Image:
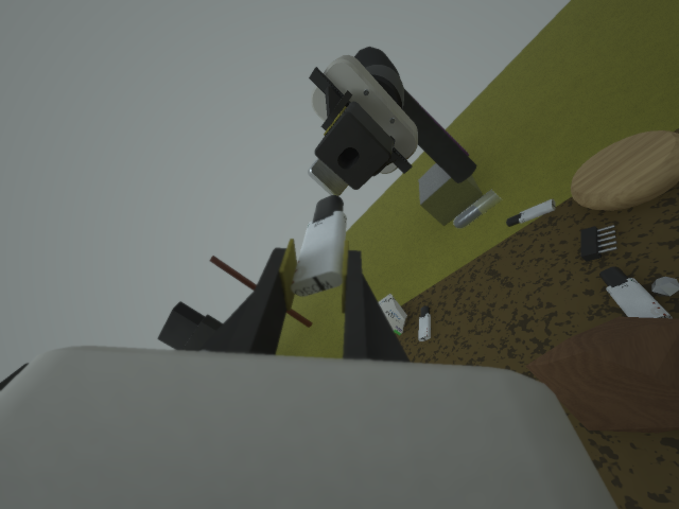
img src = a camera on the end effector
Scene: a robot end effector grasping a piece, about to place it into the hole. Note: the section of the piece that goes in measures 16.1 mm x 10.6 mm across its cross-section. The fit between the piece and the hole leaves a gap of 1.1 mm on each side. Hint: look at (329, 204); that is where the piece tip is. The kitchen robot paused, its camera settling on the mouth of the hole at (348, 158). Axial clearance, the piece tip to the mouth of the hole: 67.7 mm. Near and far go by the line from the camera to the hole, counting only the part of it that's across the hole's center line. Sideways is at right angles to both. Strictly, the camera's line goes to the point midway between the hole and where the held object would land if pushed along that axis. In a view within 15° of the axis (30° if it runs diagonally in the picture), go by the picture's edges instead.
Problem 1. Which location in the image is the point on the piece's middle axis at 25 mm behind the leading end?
(325, 229)

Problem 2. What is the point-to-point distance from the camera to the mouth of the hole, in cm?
21.4 cm

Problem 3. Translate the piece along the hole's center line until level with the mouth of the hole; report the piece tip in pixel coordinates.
(350, 157)

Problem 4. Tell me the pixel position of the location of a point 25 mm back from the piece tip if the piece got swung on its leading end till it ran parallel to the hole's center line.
(318, 231)

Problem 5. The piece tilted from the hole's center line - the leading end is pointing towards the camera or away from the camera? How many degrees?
7° away

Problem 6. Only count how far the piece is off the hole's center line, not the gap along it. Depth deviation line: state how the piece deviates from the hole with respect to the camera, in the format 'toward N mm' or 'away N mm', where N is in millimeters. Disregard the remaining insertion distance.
toward 2 mm

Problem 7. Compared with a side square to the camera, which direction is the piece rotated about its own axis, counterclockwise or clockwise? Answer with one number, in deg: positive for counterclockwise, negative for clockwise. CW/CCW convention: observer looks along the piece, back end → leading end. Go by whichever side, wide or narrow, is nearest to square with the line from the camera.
36

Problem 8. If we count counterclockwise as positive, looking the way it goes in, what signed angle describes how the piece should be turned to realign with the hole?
24°

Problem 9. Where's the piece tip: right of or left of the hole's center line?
Right

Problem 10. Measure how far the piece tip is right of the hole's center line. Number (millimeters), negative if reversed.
1

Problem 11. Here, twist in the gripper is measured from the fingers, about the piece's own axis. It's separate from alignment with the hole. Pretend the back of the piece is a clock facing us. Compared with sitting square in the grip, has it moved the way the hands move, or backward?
It has moved backward, 26°.

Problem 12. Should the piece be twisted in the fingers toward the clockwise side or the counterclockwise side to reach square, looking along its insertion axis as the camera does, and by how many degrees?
the clockwise side, 26 degrees

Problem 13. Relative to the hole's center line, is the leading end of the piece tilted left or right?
Left

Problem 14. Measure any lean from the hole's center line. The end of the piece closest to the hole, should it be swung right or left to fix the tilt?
It should be swung right.
